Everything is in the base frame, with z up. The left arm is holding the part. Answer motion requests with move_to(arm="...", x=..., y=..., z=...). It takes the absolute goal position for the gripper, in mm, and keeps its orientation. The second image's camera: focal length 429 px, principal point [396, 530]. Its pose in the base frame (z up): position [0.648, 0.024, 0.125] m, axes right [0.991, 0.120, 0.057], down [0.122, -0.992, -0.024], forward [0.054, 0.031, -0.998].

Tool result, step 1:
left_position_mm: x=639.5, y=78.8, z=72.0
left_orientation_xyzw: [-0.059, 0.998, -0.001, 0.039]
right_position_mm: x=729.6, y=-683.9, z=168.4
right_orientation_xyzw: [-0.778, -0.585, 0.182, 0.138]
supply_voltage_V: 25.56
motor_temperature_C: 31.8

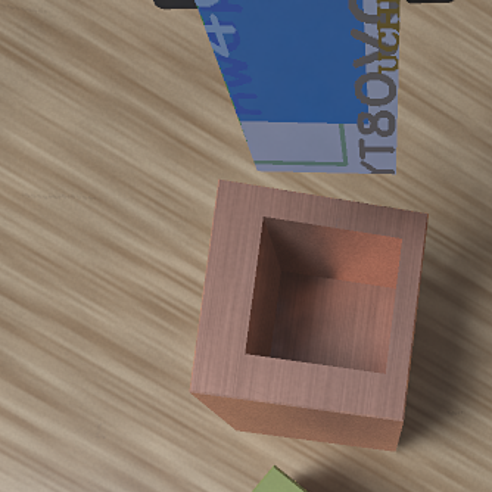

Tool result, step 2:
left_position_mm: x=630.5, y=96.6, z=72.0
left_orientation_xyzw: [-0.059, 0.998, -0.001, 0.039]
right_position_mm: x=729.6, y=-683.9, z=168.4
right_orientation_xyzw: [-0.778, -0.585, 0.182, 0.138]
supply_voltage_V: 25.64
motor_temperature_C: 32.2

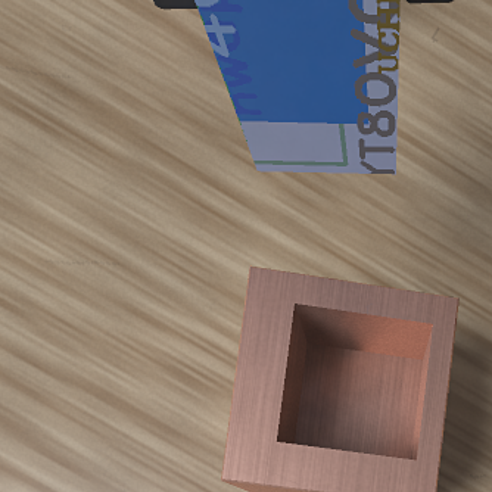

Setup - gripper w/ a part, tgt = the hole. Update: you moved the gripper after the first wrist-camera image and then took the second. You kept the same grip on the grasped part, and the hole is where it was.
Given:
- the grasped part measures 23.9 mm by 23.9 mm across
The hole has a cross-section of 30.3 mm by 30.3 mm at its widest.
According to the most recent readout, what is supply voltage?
25.64 V
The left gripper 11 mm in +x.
move_to(arm="left", x=641.5, y=96.6, z=72.0)
